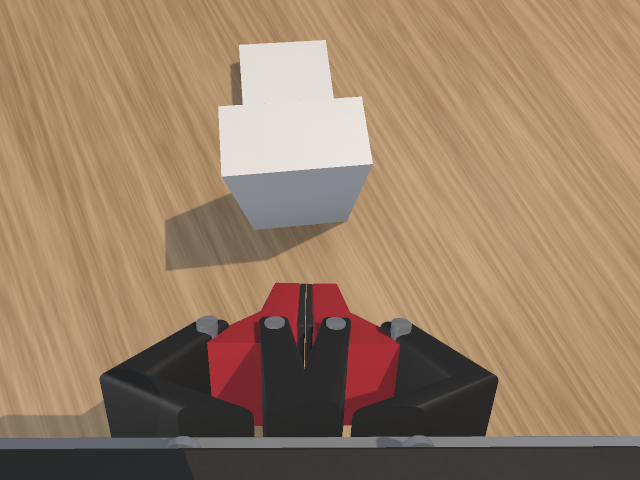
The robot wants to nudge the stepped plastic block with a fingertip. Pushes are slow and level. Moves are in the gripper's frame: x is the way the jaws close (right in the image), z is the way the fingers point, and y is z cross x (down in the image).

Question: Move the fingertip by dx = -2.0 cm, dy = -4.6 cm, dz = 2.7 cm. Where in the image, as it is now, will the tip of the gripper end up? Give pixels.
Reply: (253, 162)

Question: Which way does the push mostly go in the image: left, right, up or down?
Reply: up

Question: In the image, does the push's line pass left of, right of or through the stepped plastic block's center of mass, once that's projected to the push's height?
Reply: Left of it

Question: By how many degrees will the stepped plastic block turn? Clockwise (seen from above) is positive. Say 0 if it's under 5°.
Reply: 14
